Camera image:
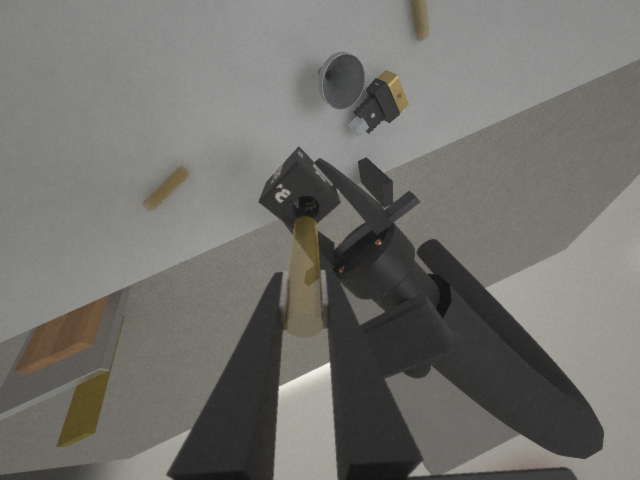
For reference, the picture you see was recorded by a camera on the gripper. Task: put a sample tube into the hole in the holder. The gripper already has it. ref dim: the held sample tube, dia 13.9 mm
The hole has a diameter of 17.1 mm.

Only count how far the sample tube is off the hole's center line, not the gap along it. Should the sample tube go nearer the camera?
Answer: Yes
